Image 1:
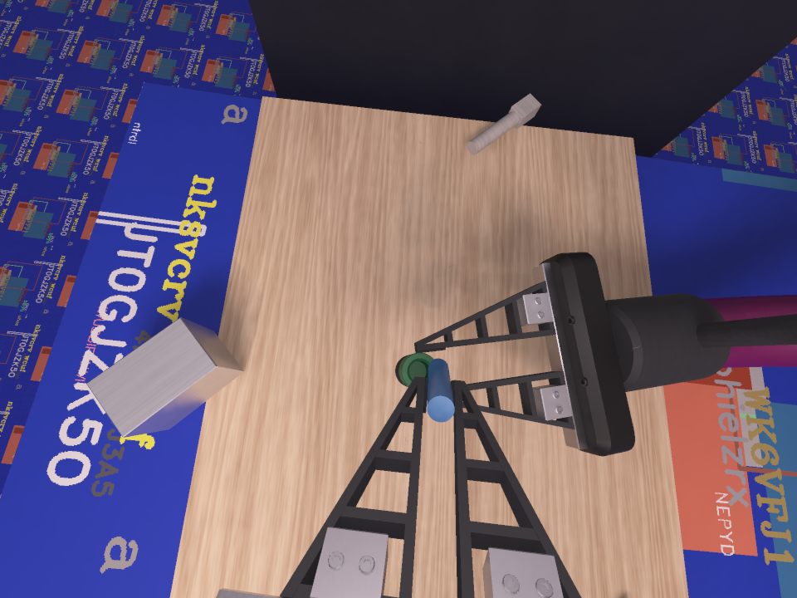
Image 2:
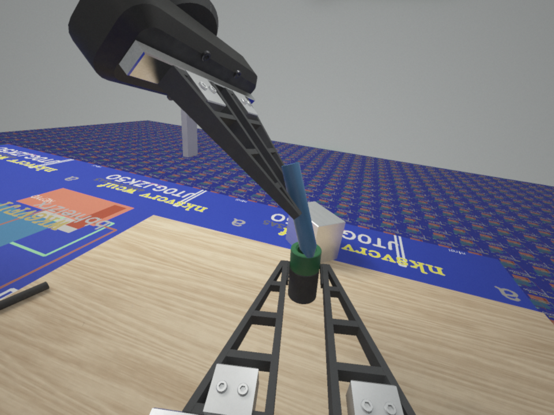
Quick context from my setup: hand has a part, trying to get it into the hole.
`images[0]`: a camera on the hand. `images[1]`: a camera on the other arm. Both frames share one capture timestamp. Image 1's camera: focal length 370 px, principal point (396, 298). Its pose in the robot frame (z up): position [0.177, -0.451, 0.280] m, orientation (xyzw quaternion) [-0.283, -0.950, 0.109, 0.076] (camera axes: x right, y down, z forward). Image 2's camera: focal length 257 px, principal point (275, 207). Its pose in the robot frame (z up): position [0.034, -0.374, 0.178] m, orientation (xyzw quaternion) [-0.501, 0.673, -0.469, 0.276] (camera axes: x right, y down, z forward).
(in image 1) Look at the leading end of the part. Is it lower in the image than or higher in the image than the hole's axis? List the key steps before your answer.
Leading end at (438, 364), hole at (420, 371)
Gap along the axis ≈ 0.9 mm
Pushed straight in, it lands at (437, 364)
Its miss has a component of 6.8 px toward the top of the picture
Scale that way ≈ 2.03 px/mm
Offset = 6.8 / 2.03 = 3.3 mm
Final answer: higher

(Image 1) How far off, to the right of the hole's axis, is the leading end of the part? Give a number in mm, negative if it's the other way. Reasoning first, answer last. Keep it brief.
Leading end at (438, 364), hole at (420, 371)
Gap along the axis ≈ 0.9 mm
Pushed straight in, it lands at (437, 364)
Its miss has a component of 17.8 px to the right
Scale that way ≈ 1.97 px/mm
Offset = 17.8 / 1.97 = 9.0 mm
Final answer: +9.0

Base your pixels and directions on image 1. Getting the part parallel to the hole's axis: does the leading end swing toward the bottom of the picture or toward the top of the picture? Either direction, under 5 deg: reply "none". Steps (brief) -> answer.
Leading end at (438, 364)
50 mm back along its center line: (440, 405)
If it were straight, that would be at (465, 363)
The difference has a component of 42.1 px toward the bottom of the picture
At about 2.79 px/mm, that's 42.1 / 2.79 = 15.1 mm
Its back end leans asin(15.1 / 50) = 18° that way, so its leading end points toward the top of the picture
Final answer: down
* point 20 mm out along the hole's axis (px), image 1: (426, 371)
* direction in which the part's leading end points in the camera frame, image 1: [0.09, -0.12, 0.99]
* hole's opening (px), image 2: (306, 248)
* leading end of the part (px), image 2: (310, 256)
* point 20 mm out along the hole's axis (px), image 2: (308, 219)
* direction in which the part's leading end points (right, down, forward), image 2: [0.22, 0.96, 0.16]
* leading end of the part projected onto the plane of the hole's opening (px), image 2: (310, 257)

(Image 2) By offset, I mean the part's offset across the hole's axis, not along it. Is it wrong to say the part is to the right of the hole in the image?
No
